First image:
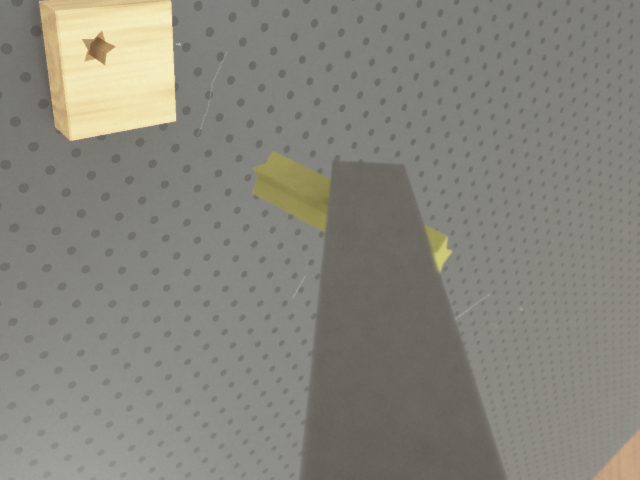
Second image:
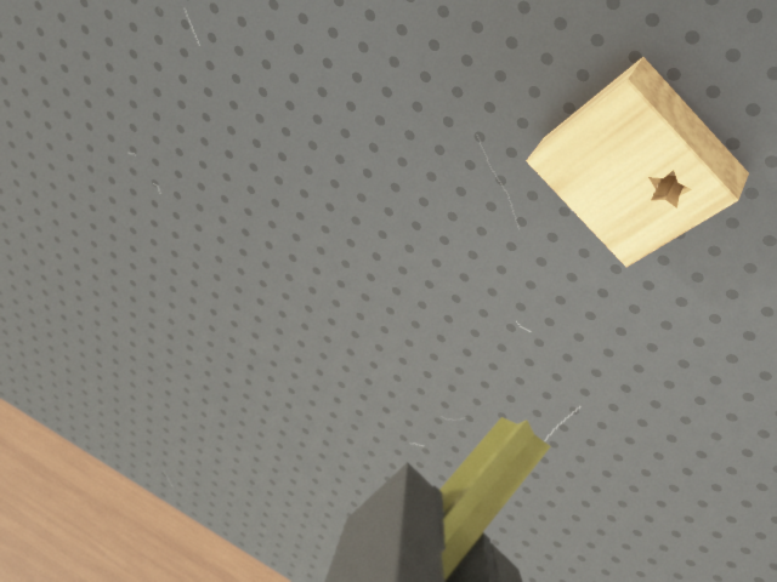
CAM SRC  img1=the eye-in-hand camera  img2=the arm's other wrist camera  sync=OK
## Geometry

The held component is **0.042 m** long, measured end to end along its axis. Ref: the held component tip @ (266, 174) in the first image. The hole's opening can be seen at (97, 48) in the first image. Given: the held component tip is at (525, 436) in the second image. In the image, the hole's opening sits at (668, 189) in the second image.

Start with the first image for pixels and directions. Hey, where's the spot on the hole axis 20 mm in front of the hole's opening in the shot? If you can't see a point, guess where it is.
(126, 67)

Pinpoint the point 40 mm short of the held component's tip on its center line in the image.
(427, 256)

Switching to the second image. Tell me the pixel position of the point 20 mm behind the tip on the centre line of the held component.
(454, 523)

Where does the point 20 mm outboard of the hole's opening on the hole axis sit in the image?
(645, 232)

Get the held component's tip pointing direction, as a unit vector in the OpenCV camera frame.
[0.63, -0.60, 0.49]

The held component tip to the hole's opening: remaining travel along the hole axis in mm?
90.7 mm

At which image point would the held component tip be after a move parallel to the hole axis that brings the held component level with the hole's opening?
(662, 178)

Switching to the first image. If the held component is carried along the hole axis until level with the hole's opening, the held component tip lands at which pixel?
(96, 59)

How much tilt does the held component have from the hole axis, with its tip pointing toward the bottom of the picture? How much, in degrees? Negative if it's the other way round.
-5

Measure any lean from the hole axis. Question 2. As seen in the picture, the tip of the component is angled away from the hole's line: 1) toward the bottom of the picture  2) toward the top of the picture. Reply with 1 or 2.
2

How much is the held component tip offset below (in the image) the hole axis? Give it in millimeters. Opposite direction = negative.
3.0

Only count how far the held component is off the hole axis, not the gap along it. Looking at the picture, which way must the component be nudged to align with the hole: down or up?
Up

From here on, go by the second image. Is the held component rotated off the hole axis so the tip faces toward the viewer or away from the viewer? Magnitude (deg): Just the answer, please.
toward, 11°

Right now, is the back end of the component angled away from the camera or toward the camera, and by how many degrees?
Away from the camera, 11 degrees
